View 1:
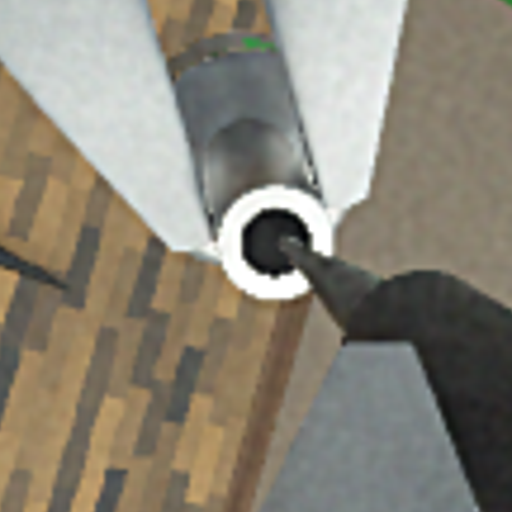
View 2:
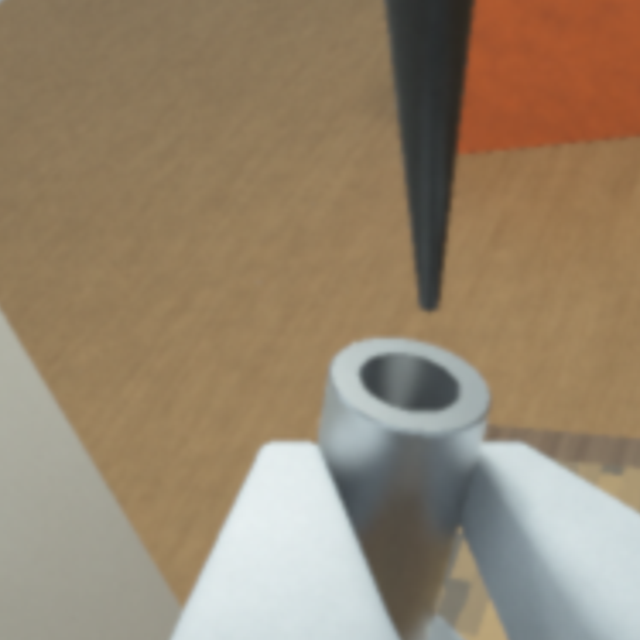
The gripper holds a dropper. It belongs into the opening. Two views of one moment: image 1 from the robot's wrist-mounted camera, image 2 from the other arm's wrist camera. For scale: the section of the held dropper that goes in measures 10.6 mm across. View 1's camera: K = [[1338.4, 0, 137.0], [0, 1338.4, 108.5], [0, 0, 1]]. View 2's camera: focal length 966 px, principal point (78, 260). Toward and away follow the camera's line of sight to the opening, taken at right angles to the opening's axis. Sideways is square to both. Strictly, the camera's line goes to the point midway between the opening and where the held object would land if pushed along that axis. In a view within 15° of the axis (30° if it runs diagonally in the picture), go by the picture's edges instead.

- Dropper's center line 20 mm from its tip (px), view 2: (429, 135)
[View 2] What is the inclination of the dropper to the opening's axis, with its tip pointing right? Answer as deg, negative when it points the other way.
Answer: 9
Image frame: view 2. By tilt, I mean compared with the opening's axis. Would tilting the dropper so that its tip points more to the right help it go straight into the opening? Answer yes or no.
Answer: no
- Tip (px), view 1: (284, 242)
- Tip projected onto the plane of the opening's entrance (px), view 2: (408, 401)
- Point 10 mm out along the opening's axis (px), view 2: (424, 309)
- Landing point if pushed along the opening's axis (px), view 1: (276, 218)
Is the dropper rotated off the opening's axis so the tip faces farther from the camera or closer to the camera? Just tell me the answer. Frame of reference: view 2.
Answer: Farther
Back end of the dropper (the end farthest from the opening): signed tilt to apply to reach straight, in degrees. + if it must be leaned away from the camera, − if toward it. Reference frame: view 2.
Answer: 5°
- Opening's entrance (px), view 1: (275, 242)
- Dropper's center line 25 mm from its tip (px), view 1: (339, 286)
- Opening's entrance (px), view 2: (409, 381)
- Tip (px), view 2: (429, 306)
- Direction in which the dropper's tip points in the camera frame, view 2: [0.18, 0.84, 0.51]
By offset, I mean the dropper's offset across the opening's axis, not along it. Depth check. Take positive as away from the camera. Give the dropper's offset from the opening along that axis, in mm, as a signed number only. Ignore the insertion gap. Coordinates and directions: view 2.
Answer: -3.8
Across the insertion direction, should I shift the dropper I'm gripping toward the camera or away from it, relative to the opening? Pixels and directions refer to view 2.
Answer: I should shift it away from the camera.
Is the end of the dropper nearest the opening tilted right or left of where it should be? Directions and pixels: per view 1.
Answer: left
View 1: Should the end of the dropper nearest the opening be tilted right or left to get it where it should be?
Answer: right
